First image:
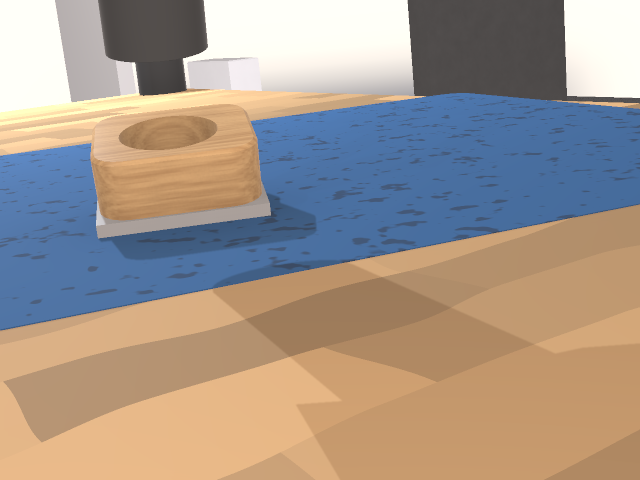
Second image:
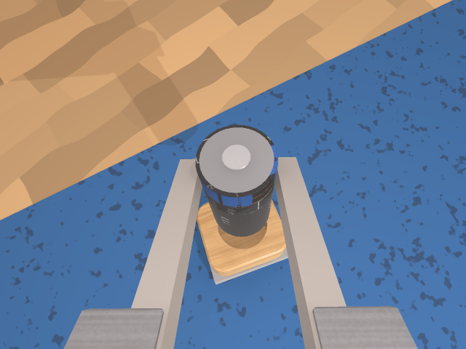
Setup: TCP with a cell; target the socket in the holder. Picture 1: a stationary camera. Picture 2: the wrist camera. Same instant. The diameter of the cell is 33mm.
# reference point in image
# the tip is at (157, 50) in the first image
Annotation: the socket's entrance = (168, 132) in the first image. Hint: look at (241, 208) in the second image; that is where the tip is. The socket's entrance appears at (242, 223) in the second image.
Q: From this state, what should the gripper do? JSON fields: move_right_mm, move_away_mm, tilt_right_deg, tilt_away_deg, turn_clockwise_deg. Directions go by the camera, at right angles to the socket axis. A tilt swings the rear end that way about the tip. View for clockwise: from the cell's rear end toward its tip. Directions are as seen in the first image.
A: {"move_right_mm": 0.0, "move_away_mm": 0.0, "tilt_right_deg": -1, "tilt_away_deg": -1, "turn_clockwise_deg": 0}
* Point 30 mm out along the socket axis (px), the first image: (156, 44)
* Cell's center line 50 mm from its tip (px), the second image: (237, 170)
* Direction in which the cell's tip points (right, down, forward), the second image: [0.05, 0.47, 0.88]
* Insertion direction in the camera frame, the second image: [0.04, 0.49, 0.87]
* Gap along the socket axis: 28.0 mm
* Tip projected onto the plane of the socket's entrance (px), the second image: (242, 223)
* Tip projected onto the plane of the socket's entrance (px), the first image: (168, 132)
